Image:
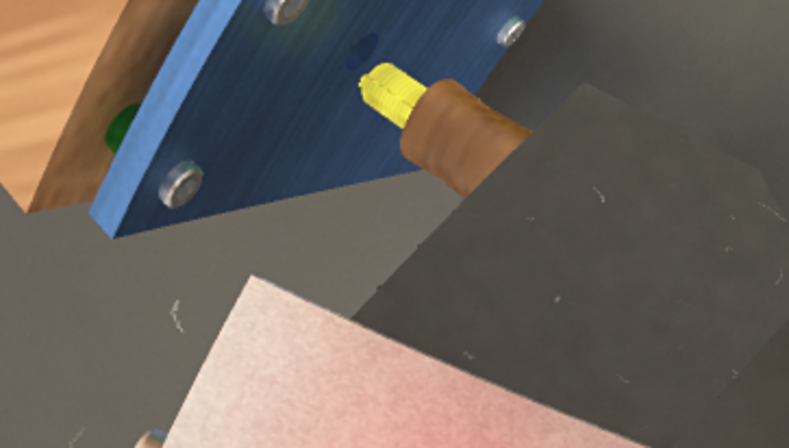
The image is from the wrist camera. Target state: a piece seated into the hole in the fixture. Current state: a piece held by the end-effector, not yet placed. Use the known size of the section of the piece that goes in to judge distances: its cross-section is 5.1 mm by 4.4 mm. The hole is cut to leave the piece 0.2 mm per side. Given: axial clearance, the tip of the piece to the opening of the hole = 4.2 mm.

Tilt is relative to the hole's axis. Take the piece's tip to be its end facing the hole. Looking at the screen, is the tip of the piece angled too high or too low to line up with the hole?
Too low
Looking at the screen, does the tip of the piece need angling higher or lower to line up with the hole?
Higher
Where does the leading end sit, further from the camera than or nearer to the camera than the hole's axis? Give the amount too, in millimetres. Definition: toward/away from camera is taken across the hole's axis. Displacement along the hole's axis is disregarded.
nearer, 2 mm
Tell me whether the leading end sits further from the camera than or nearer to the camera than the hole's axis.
nearer
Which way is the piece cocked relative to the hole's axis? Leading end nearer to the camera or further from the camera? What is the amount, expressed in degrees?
further, 15 degrees
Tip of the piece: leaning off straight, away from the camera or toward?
Away
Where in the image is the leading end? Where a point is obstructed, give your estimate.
(378, 82)
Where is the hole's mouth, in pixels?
(361, 51)
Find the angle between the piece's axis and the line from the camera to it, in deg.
54 degrees
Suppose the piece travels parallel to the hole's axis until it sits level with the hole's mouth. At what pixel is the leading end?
(349, 57)
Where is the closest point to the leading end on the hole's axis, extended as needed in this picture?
(390, 77)
